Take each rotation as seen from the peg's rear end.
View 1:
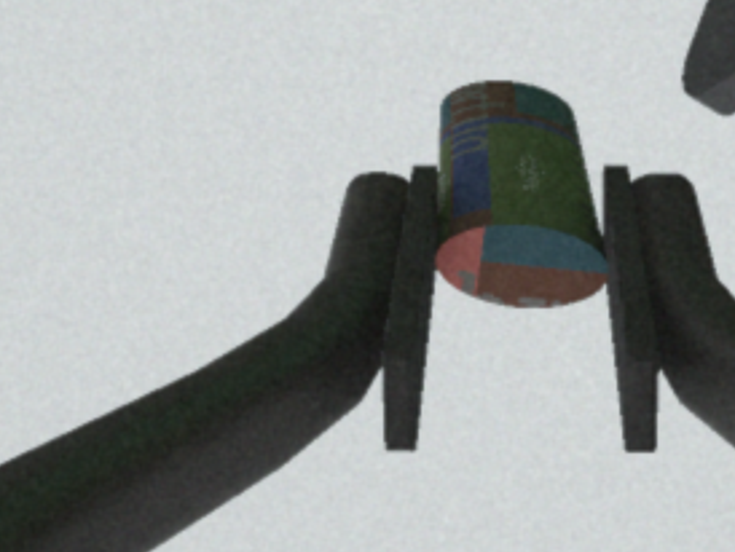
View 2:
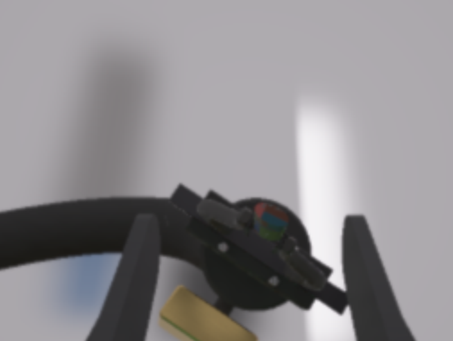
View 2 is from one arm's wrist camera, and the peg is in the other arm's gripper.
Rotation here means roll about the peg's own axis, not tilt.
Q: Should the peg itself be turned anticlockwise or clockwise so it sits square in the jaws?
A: Anticlockwise
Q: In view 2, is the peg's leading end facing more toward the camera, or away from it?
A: Toward
